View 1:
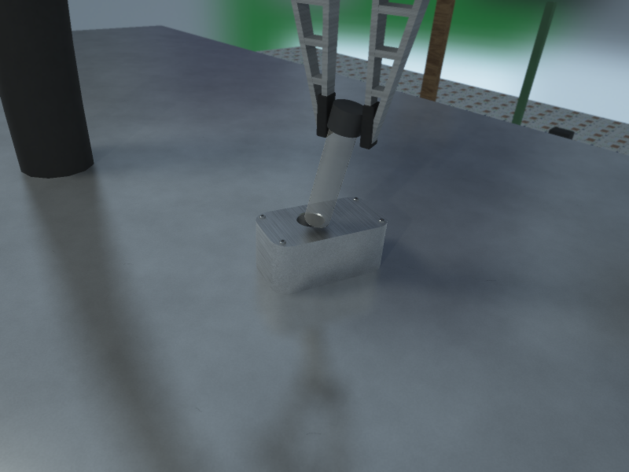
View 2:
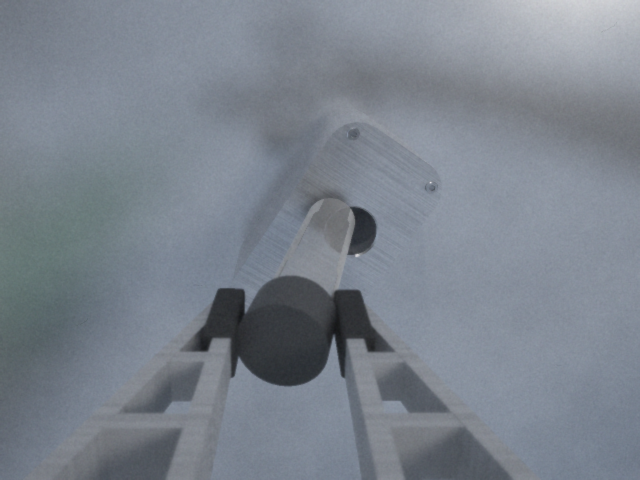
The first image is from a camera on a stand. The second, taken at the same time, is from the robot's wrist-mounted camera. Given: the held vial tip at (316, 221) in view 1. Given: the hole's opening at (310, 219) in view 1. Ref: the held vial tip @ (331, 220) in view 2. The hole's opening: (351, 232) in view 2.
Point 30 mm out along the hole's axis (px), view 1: (313, 174)
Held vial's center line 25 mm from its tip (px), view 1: (327, 185)
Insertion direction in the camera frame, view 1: [-0.06, 0.85, 0.52]
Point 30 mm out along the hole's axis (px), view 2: (362, 270)
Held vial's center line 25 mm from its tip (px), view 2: (319, 250)
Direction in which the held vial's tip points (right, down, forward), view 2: [0.15, -0.37, 0.92]
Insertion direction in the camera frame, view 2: [-0.05, -0.36, 0.93]
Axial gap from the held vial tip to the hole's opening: 3.8 mm
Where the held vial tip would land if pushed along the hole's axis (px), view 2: (330, 216)
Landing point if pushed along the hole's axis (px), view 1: (316, 226)
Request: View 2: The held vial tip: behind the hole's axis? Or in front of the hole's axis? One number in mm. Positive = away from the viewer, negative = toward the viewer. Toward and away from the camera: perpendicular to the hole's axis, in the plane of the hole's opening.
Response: -7.1
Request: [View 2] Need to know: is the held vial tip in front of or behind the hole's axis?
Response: In front
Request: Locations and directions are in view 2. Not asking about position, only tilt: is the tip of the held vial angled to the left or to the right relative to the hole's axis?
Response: Right
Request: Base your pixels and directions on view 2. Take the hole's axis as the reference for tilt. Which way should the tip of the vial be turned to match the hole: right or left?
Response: Left
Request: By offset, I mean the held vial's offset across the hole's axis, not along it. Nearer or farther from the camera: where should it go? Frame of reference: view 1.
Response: farther
